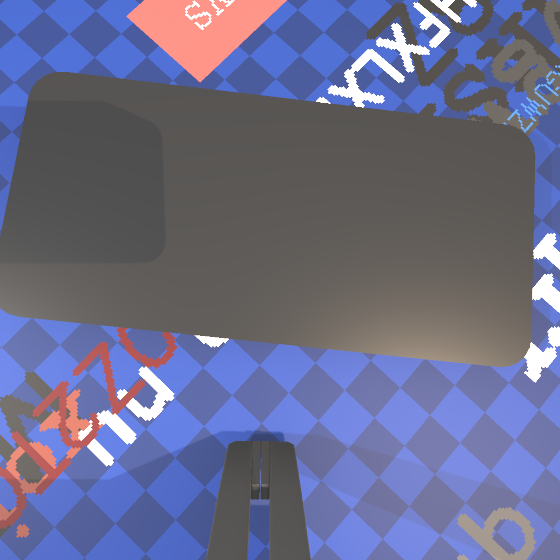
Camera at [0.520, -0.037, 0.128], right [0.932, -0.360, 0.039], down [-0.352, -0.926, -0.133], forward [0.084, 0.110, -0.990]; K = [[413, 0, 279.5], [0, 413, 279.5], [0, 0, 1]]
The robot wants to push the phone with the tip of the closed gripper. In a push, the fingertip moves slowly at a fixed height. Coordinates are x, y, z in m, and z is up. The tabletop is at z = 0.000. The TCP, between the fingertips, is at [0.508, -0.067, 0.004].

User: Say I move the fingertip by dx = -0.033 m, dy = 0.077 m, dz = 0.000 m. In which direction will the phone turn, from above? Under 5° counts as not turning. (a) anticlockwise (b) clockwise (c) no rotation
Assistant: b
